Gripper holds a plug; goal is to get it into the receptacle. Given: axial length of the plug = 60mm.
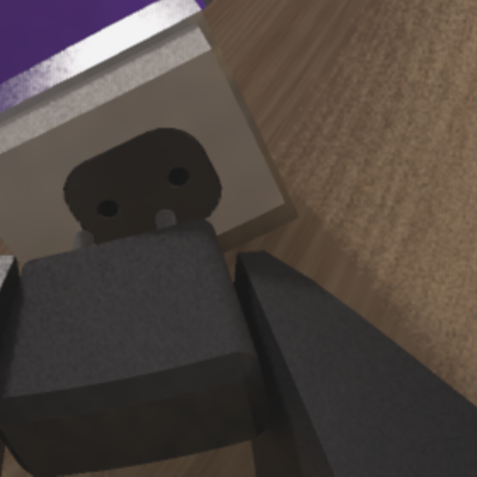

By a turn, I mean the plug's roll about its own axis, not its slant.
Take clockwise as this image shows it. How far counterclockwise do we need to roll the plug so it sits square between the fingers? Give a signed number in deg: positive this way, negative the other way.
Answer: -15
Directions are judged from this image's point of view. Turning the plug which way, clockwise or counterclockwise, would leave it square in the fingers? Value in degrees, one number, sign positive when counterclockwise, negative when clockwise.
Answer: -15
